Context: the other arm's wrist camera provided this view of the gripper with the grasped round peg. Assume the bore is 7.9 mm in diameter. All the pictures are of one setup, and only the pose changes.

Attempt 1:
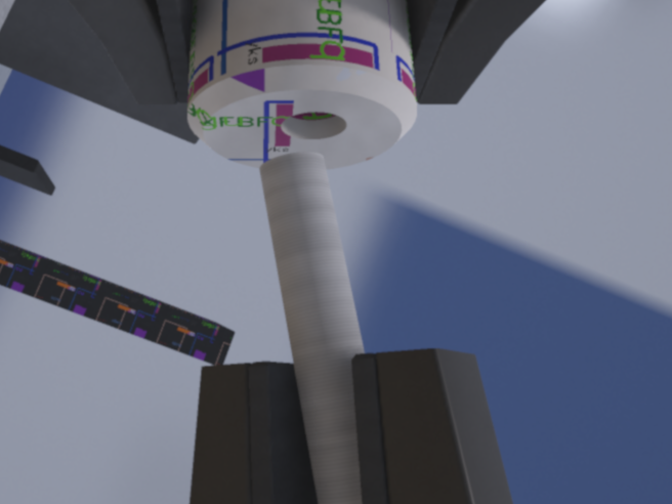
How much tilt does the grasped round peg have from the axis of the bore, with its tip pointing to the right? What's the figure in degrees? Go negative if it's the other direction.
-9

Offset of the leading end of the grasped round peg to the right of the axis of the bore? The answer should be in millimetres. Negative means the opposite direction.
-3

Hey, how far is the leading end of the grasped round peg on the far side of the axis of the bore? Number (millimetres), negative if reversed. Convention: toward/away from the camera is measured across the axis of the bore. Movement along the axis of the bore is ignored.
-2

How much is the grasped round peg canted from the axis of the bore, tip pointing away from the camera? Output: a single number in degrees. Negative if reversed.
-4
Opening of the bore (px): (313, 126)
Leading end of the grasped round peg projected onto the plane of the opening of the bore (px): (290, 119)
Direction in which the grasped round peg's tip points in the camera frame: [-0.17, -0.92, 0.35]

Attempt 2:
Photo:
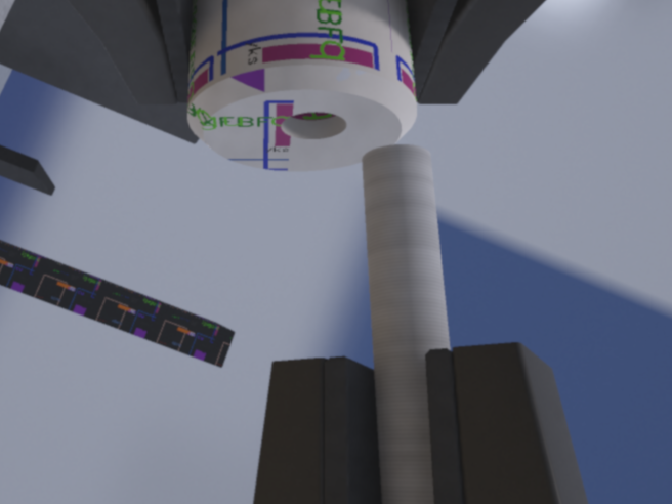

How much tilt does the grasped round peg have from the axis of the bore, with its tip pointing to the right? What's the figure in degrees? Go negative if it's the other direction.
0

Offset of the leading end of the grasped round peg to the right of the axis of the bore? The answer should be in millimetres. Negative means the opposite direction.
9

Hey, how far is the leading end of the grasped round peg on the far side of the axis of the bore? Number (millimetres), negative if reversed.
-4

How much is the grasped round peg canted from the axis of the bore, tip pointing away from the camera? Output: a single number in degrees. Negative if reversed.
0
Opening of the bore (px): (313, 126)
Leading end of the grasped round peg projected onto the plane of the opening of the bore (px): (391, 106)
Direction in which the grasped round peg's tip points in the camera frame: [0.00, -0.91, 0.40]

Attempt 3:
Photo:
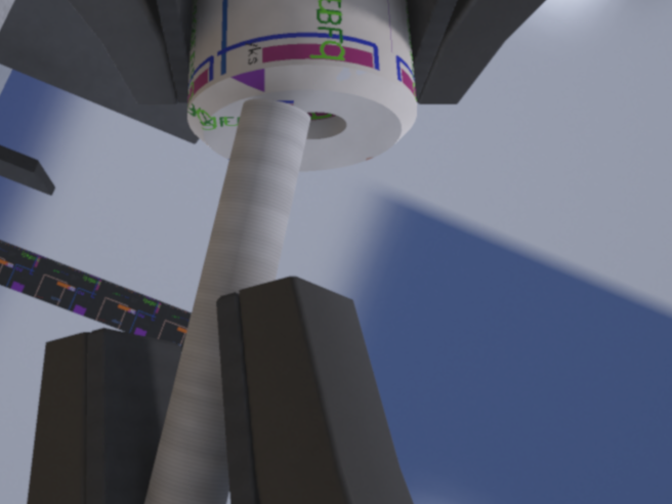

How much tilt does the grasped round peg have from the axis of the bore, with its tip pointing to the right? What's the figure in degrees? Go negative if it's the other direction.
13

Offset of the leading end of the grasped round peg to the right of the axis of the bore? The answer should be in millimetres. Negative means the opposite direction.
-4

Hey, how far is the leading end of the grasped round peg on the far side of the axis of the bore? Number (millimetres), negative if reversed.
-9

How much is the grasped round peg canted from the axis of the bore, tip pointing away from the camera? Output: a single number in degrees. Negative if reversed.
-7
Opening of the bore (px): (313, 126)
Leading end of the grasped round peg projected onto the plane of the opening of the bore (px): (276, 93)
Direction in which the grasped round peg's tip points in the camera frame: [0.22, -0.94, 0.27]

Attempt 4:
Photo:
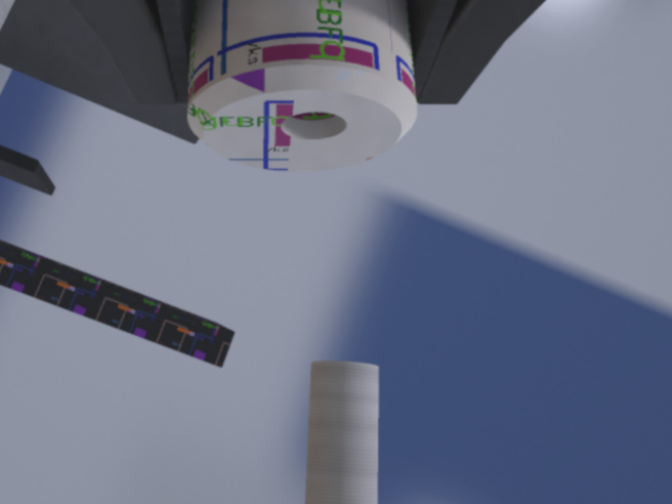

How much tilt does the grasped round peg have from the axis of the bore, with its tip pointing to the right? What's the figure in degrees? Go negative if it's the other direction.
4

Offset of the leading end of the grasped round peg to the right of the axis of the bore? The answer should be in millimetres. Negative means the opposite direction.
3

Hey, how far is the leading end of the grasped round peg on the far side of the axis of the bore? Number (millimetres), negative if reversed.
5

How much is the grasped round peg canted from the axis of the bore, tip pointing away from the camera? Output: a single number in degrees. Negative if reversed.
-1
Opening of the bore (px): (313, 126)
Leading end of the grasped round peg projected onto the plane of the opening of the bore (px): (334, 142)
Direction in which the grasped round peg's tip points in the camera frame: [0.07, -0.92, 0.38]

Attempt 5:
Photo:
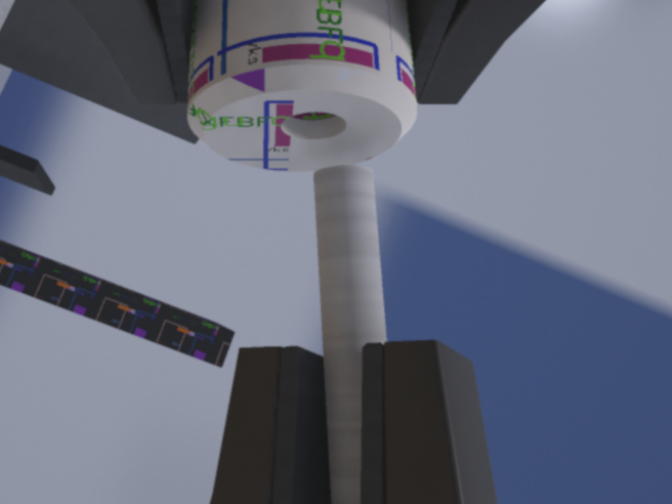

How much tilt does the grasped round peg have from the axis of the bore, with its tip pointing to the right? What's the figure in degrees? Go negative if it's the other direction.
-1

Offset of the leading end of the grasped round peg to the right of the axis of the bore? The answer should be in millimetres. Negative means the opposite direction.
3

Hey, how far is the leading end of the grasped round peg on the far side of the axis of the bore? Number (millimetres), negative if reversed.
7

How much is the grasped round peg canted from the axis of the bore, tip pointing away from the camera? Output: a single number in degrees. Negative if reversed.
-6
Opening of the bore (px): (313, 126)
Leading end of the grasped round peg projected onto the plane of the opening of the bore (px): (341, 147)
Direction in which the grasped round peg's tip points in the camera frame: [-0.03, -0.95, 0.31]

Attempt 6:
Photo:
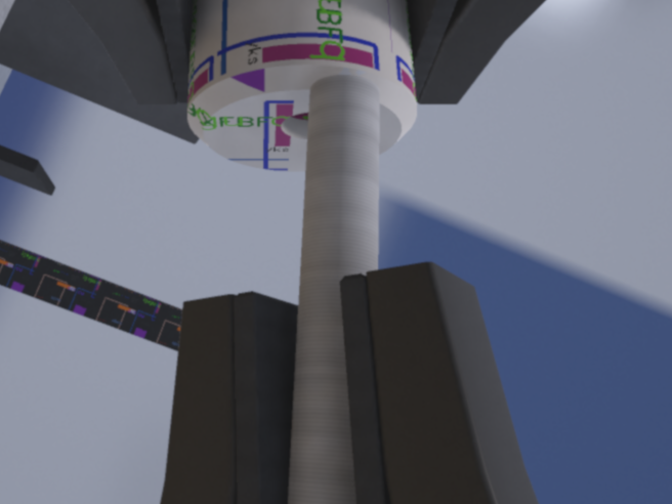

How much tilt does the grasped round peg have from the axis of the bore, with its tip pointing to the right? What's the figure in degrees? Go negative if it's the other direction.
4

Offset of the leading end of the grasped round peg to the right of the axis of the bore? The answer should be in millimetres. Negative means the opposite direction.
4

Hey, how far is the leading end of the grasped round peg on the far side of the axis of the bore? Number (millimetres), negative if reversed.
-9

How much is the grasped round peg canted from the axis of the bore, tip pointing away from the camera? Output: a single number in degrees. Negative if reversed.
1
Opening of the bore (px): (313, 126)
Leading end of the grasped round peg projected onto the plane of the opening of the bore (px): (344, 88)
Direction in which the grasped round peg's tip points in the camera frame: [0.07, -0.91, 0.41]

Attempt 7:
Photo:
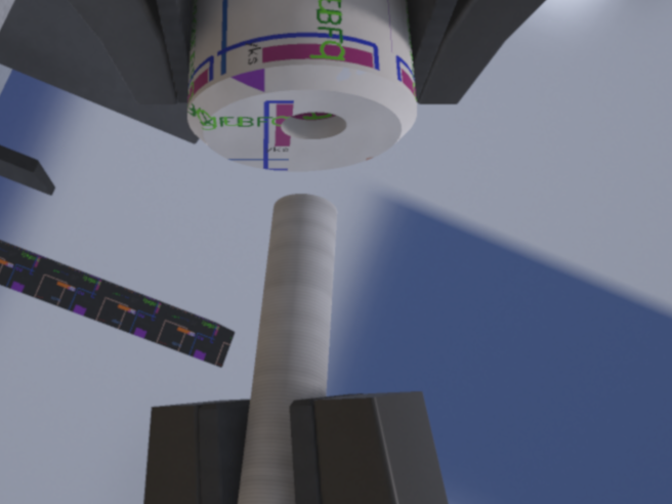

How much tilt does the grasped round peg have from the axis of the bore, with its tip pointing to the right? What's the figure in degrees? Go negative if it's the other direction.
6

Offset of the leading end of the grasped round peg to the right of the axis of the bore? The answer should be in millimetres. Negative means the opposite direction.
-1

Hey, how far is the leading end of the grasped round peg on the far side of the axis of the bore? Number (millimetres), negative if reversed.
2

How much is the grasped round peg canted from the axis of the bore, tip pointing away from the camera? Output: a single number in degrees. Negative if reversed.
12
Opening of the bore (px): (313, 126)
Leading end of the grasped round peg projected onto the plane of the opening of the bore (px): (303, 132)
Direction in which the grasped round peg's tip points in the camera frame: [0.11, -0.81, 0.58]

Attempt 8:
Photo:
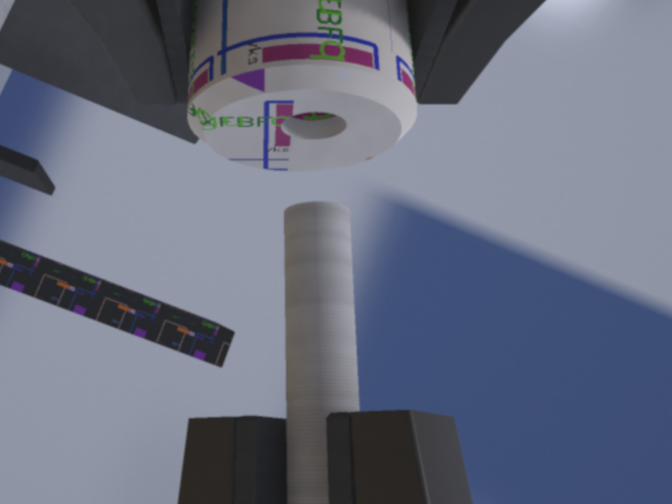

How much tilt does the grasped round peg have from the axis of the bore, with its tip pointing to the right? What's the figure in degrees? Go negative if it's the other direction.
0

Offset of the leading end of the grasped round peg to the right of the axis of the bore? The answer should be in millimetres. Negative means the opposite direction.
0

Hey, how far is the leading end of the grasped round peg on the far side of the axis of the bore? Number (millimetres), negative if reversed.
0

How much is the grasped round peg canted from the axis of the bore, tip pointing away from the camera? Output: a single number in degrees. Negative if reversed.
0
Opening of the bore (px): (313, 126)
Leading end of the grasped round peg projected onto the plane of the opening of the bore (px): (313, 126)
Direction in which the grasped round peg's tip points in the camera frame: [0.00, -0.91, 0.40]
